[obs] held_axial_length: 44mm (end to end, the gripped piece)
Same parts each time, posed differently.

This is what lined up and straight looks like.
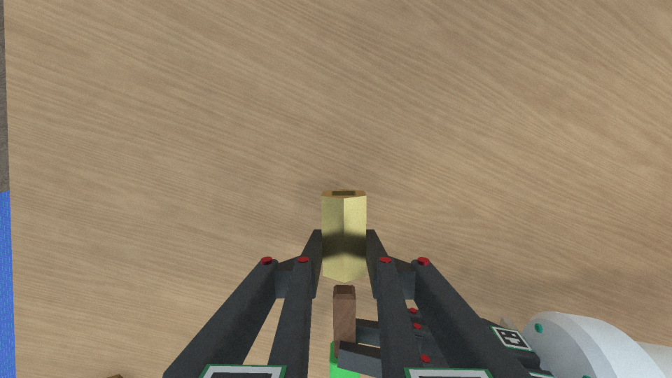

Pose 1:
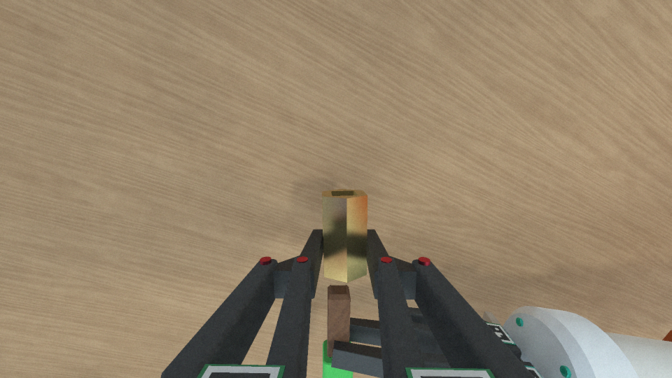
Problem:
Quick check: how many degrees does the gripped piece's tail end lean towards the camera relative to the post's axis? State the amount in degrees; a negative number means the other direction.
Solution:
-1.0
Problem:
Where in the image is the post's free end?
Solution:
(338, 289)
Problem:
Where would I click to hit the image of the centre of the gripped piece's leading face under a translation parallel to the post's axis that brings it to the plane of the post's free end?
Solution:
(343, 289)
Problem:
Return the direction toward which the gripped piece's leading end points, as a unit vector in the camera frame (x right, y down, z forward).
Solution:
[0.01, 0.98, 0.18]

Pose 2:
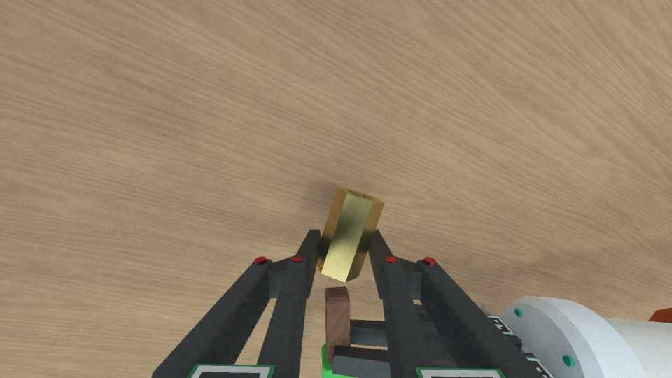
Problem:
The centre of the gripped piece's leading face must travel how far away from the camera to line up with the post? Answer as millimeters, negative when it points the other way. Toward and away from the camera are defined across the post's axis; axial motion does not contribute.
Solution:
-7
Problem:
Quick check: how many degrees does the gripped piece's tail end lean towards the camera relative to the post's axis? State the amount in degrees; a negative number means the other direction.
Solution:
-3.0
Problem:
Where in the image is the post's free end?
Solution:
(336, 291)
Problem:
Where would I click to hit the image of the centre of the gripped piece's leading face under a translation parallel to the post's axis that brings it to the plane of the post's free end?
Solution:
(336, 284)
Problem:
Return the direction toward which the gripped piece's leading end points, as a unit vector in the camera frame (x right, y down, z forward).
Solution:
[-0.30, 0.94, 0.15]

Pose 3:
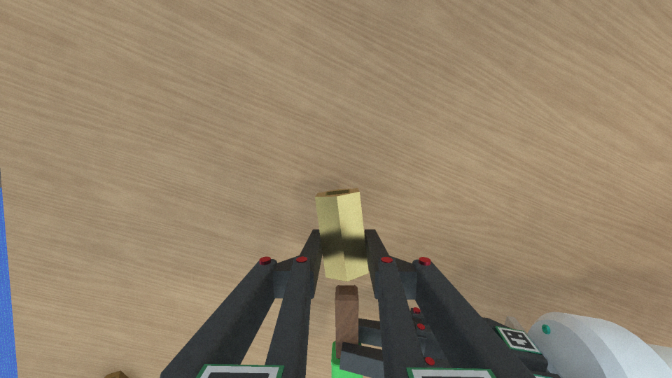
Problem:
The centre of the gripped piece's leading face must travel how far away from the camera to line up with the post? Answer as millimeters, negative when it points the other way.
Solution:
-3
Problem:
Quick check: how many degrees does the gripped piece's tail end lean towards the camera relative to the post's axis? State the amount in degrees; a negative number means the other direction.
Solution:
-4.0
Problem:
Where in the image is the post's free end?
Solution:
(346, 289)
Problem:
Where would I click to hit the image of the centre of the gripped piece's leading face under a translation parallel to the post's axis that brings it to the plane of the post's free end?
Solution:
(347, 286)
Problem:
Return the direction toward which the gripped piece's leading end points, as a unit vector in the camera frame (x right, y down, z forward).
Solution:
[0.12, 0.98, 0.13]

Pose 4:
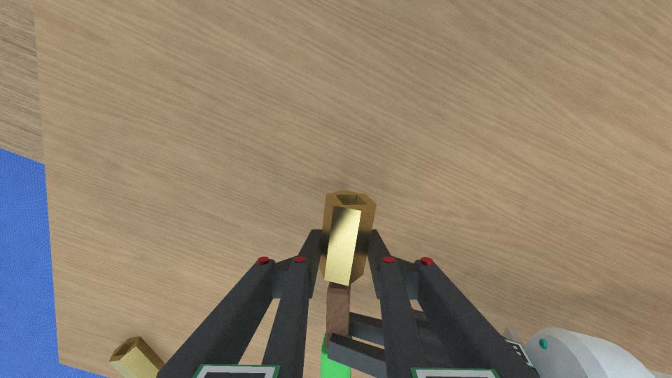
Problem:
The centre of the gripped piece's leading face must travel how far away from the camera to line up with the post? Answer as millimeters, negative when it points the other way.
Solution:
-2
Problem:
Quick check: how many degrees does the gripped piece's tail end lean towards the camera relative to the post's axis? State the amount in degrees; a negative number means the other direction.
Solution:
+6.9
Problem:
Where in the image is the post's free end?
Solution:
(339, 284)
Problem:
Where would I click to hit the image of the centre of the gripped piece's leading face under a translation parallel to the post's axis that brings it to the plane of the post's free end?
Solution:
(339, 281)
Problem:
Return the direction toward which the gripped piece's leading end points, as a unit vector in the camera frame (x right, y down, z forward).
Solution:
[-0.12, 0.93, 0.35]

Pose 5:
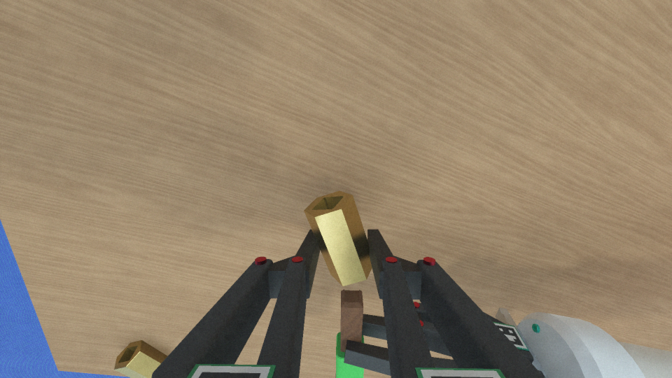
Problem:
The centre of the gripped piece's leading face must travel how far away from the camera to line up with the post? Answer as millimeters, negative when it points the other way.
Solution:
-6
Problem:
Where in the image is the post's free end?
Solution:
(351, 296)
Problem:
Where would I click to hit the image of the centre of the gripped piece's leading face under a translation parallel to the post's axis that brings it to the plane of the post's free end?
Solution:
(352, 288)
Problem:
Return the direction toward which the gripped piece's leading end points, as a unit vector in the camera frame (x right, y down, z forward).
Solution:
[0.31, 0.88, 0.35]

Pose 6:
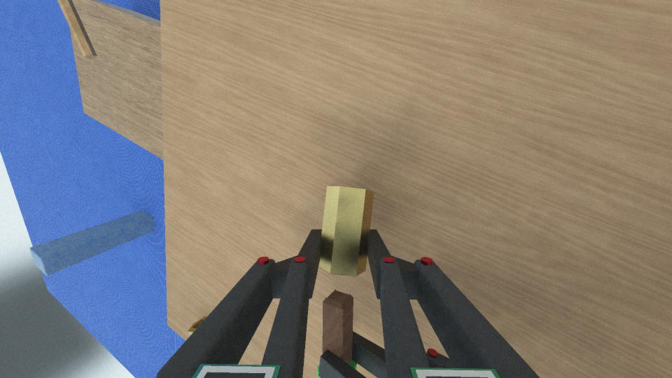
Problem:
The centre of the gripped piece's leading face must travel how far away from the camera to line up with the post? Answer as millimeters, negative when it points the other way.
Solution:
-5
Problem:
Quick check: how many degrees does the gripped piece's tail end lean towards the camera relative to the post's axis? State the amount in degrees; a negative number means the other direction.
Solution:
-10.8
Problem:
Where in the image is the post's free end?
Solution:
(338, 296)
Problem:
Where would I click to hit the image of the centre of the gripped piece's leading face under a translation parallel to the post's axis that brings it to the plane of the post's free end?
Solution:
(341, 290)
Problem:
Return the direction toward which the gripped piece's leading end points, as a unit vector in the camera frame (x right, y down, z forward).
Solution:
[-0.11, 0.99, -0.05]

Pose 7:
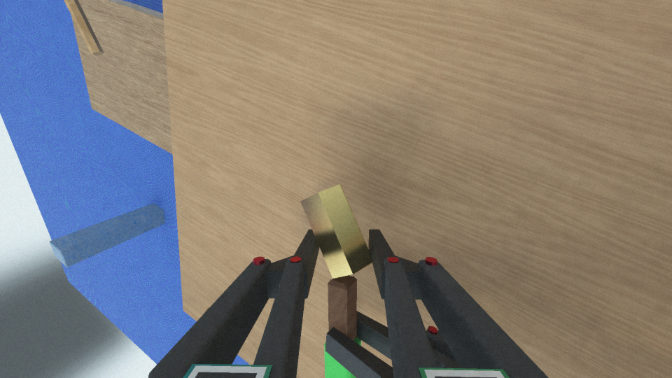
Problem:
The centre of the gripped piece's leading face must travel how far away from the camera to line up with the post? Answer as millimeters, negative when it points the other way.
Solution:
+2
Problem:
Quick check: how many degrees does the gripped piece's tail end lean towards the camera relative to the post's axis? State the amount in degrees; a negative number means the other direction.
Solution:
-12.9
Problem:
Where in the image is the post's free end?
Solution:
(342, 278)
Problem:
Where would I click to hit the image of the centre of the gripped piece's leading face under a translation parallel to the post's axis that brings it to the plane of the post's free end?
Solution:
(353, 280)
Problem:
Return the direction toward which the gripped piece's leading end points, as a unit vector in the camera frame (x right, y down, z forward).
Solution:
[0.40, 0.92, -0.06]
